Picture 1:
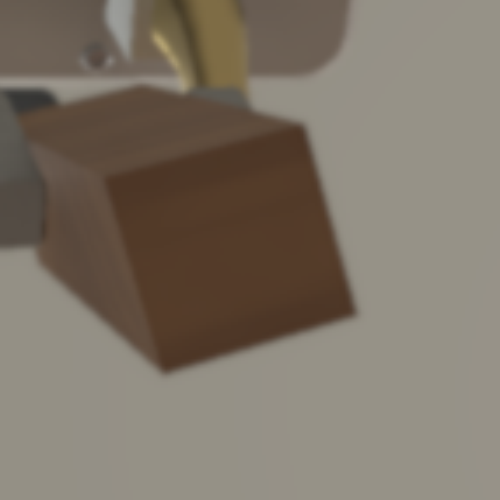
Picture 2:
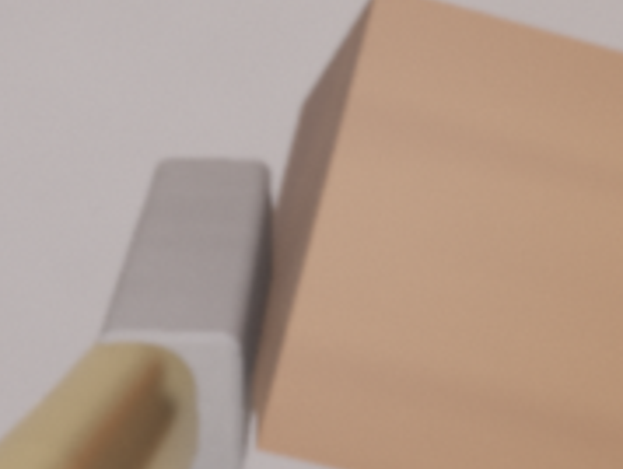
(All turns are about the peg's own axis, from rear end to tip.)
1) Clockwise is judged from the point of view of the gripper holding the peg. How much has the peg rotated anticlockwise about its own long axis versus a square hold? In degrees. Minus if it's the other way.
-14
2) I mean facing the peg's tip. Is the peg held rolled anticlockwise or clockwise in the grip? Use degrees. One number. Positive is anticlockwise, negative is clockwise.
+14
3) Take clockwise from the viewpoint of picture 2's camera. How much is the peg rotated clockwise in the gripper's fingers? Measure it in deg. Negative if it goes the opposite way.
+14
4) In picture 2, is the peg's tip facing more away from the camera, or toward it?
Away
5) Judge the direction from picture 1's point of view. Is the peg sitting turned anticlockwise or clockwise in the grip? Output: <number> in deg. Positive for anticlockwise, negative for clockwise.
+14
